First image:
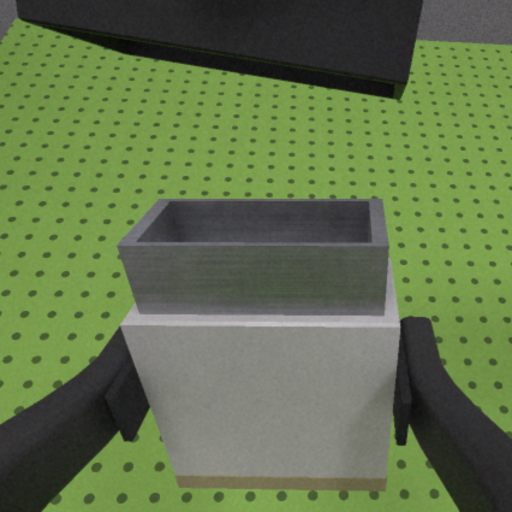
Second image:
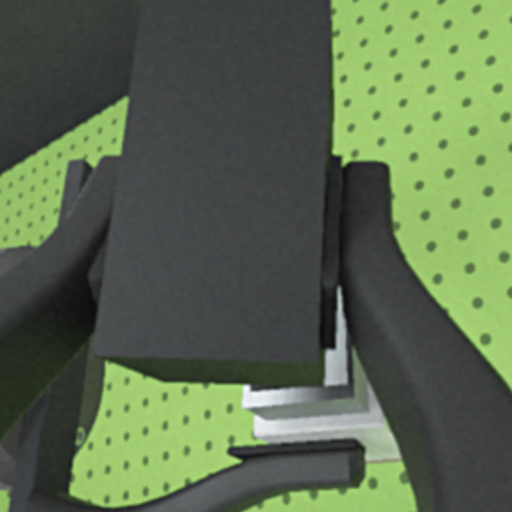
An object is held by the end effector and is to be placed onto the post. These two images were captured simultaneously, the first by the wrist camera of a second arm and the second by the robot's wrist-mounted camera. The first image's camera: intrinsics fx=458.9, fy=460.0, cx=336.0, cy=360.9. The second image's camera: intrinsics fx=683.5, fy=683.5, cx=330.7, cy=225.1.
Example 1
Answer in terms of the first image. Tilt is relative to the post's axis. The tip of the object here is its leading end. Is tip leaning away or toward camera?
toward
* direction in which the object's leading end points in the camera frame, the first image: [-0.15, 0.88, 0.44]
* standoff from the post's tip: 24.9 mm
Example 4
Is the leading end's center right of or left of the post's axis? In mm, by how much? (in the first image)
0.6 mm left
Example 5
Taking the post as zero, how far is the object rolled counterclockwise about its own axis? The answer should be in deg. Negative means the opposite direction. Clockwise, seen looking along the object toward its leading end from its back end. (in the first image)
-5
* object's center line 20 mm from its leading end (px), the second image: (238, 197)
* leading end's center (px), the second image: (254, 237)
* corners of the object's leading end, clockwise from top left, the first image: (18, 20), (407, 84), (400, 100), (123, 54)
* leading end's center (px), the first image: (240, 66)
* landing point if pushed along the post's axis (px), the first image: (258, 221)
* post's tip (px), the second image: (296, 289)
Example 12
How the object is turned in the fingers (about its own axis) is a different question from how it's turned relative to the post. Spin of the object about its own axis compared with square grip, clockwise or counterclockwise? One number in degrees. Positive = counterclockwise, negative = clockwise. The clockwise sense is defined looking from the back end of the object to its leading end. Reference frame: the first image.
0
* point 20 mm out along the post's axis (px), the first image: (248, 101)
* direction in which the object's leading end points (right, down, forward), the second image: [0.02, 0.31, 0.95]
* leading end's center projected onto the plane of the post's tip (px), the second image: (294, 287)
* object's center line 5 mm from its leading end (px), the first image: (242, 28)
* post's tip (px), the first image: (261, 220)
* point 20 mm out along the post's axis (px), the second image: (265, 250)
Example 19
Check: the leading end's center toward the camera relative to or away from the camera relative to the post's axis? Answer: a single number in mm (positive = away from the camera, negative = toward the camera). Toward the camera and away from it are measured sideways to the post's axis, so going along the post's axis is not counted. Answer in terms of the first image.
-0.4
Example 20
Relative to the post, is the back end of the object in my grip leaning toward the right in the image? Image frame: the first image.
Yes
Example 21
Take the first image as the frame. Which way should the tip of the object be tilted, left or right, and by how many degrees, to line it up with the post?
Right, 11 degrees
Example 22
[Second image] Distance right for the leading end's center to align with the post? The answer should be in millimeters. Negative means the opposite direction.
0.5
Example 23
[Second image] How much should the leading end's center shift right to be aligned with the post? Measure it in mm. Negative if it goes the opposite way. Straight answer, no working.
0.5
